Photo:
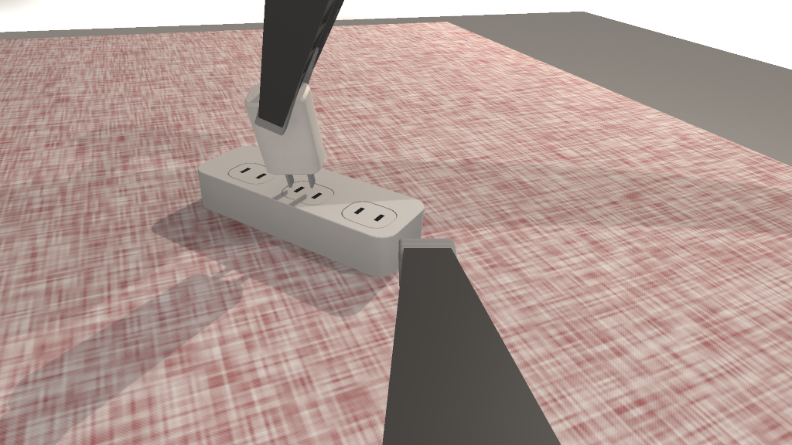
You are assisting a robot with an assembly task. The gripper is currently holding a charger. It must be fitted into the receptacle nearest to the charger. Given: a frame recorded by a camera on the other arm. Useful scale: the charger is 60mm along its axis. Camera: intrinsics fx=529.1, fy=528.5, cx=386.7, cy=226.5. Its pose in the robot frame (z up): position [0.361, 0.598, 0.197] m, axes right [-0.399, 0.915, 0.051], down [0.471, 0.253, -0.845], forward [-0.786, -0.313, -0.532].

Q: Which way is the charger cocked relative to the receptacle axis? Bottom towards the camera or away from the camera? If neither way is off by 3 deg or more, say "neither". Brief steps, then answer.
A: Bottom at (302, 184)
30 mm back along its center line: (290, 142)
If it were straight, that would be at (300, 135)
The difference has a component of 4.3 px towards the camera
At about 0.73 px/mm, that's 4.3 / 0.73 = 5.9 mm
Its rear end leans asin(5.9 / 30) = 11° that way, so its bottom points away from the camera
So: Away
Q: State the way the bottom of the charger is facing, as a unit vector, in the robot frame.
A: [-0.26, 0.05, -0.96]
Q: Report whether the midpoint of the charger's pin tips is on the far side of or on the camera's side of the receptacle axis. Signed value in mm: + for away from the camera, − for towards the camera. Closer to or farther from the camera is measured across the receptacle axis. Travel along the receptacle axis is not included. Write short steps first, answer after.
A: Bottom at (302, 184), receptacle at (307, 192)
Gap along the axis ≈ 3.7 mm
Pushed straight in, it lands at (302, 190)
Its miss has a component of 2.3 px away from the camera
Scale that way ≈ 0.83 px/mm
Offset = 2.3 / 0.83 = 2.8 mm
So: +2.8
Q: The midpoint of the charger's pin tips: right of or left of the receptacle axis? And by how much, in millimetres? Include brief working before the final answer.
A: Bottom at (302, 184), receptacle at (307, 192)
Gap along the axis ≈ 3.7 mm
Pushed straight in, it lands at (302, 190)
Its miss has a component of 5.2 px left
Scale that way ≈ 1.76 px/mm
Offset = 5.2 / 1.76 = 3.0 mm
So: 3.0 mm left
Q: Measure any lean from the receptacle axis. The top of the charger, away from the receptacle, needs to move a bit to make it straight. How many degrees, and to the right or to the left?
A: 10° to the right
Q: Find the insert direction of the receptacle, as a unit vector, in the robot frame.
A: [0.00, 0.00, -1.00]
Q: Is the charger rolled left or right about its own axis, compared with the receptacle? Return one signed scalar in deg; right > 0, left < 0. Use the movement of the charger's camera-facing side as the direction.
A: +23
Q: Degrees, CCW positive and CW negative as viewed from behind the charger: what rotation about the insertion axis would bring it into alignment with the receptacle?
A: -23°
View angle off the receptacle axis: 61 deg
